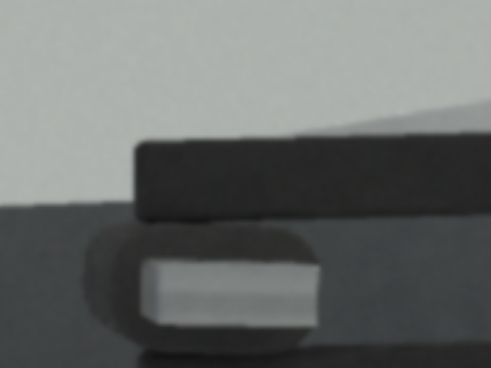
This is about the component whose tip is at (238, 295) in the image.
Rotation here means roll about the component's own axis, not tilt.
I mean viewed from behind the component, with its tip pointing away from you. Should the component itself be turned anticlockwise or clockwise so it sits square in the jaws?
Clockwise
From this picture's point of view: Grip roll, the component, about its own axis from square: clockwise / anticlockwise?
Clockwise
